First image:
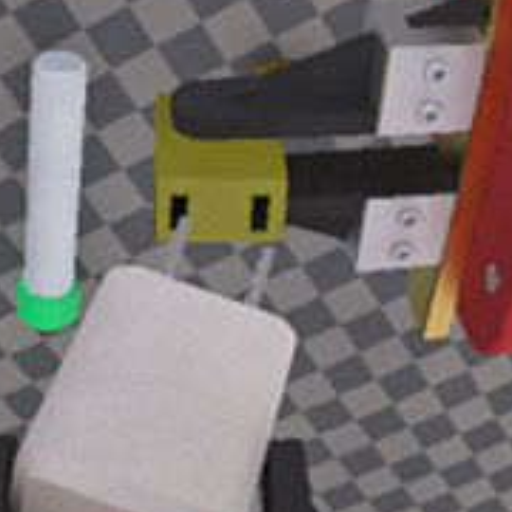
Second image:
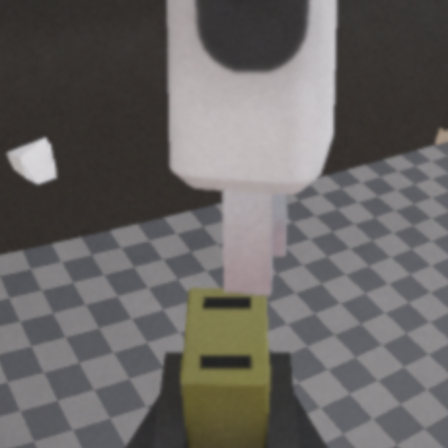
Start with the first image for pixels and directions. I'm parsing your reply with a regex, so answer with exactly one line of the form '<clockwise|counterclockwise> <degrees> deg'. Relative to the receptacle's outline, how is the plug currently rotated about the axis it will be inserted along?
clockwise 12 deg
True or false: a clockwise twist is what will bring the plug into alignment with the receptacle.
False
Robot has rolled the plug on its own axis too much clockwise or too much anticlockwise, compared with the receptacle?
clockwise
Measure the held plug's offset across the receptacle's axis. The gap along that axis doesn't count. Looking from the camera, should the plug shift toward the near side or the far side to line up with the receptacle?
Far side
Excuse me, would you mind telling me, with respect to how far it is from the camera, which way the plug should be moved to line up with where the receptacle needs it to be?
Farther from the camera
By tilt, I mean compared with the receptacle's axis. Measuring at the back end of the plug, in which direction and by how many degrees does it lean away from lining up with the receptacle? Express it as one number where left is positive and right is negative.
+16°
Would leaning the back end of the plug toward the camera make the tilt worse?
Yes
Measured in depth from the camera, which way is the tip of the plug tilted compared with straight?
Away from the camera
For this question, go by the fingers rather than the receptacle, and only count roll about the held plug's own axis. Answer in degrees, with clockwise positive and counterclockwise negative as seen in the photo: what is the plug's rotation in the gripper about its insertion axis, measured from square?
+12°
